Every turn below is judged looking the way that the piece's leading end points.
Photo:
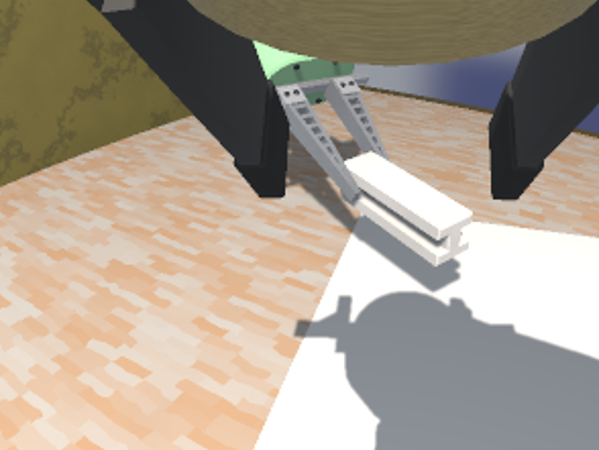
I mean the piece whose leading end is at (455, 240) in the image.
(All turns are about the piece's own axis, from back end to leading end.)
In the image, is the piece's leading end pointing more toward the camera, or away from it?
toward
